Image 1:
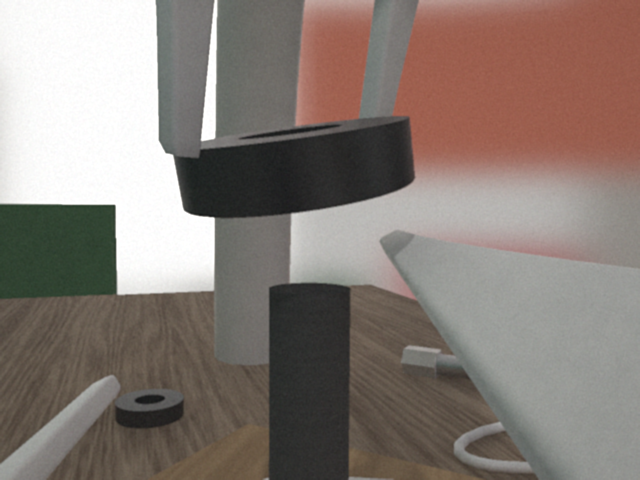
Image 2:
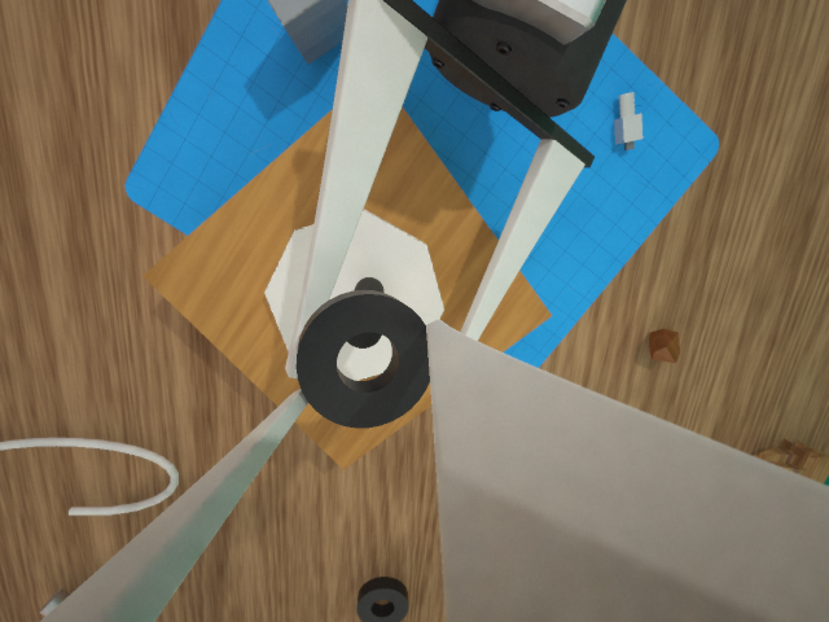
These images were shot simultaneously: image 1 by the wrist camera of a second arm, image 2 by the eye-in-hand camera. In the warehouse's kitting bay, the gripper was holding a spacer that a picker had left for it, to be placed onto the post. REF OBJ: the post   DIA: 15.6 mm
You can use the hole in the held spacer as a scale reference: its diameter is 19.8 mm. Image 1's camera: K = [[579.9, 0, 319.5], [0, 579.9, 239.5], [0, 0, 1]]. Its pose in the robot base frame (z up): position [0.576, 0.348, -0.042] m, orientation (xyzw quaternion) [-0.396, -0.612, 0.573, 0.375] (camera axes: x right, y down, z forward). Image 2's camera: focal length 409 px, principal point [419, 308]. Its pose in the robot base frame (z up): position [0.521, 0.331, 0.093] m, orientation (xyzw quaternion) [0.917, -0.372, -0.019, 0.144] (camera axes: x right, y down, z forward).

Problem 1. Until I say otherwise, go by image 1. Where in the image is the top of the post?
[309, 288]
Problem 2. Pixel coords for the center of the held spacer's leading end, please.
[299, 191]
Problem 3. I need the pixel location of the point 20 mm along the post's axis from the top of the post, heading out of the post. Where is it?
[310, 182]
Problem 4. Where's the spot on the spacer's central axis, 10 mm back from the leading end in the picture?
[291, 138]
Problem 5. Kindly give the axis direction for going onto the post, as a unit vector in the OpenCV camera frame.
[-0.01, 1.00, 0.06]
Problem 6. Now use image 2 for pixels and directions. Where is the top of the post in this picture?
[362, 329]
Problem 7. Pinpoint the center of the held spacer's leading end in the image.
[363, 353]
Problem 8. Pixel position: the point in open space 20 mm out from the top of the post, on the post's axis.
[359, 349]
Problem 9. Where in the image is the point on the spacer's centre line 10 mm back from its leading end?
[367, 361]
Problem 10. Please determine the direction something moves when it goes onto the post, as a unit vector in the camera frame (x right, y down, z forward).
[-0.07, -0.28, 0.96]
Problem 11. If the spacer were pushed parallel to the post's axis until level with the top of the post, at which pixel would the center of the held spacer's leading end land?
[366, 335]
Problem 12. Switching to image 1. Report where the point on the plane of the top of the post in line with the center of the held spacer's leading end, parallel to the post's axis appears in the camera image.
[298, 286]
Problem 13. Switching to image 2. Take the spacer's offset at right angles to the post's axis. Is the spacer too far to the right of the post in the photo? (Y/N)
Y
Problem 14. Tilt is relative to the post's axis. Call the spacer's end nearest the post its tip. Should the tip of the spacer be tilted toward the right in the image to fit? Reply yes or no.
yes
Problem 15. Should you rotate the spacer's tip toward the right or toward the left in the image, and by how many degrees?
Toward the right, 10°
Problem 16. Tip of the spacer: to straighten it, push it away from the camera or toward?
Toward
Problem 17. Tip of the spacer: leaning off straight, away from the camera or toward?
Away
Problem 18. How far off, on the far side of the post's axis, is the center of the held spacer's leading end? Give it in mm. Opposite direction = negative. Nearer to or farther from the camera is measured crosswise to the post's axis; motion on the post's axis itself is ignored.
2.0
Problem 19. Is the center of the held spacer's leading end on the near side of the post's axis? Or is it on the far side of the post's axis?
far side
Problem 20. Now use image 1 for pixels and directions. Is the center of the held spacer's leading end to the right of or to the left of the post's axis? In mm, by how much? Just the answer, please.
left, 2.1 mm
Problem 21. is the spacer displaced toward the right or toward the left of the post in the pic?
toward the left
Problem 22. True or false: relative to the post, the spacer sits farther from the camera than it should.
True
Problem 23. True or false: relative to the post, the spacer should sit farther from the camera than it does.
False
